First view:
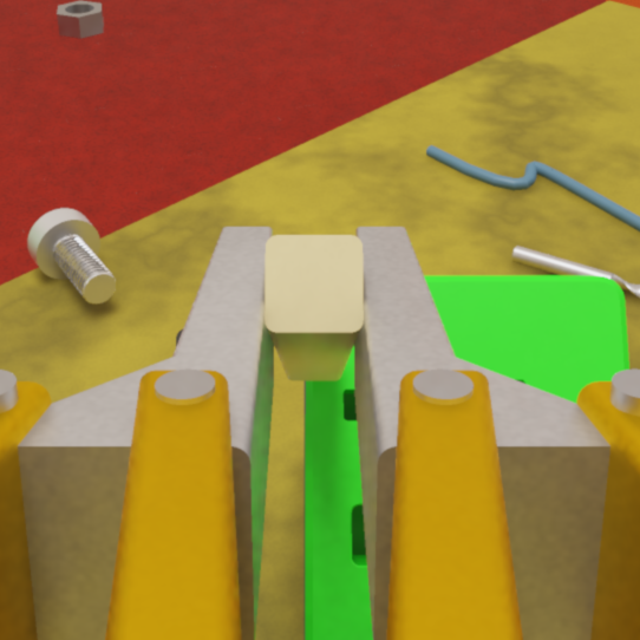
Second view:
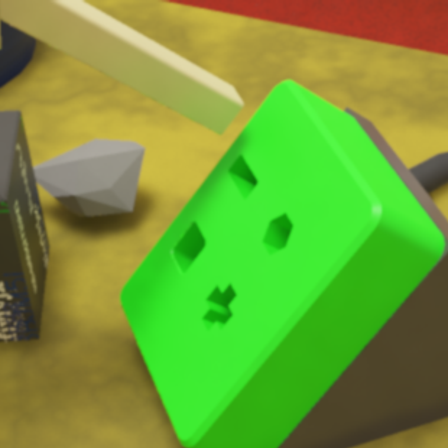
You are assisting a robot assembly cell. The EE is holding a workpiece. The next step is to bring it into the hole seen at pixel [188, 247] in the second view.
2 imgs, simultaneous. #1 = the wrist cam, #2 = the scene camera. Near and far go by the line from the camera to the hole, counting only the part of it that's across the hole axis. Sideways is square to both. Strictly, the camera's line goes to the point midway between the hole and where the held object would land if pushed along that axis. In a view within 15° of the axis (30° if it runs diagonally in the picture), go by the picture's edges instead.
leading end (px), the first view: [314, 352]
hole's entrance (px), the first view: [380, 535]
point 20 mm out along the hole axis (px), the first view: [387, 546]
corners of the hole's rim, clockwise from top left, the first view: [351, 505], [408, 505], [409, 565], [351, 565]
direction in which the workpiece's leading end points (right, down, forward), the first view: [0.00, 0.23, 0.97]
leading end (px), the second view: [225, 110]
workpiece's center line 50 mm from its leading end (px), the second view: [39, 8]
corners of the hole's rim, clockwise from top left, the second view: [193, 219], [206, 243], [182, 275], [170, 250]
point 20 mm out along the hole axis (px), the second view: [119, 216]
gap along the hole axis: 6.9 mm
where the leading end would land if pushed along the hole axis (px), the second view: [248, 122]
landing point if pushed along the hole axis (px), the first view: [314, 356]
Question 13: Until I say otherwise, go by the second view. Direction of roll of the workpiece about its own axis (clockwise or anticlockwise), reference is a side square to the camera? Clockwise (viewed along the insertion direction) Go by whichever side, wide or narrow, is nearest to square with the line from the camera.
clockwise
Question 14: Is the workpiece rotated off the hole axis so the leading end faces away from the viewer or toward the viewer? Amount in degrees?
0 degrees
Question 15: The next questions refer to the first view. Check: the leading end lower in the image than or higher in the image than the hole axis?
higher
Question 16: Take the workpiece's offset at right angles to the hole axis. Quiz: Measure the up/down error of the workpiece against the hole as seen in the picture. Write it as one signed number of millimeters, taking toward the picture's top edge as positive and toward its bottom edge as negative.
+30.2 mm
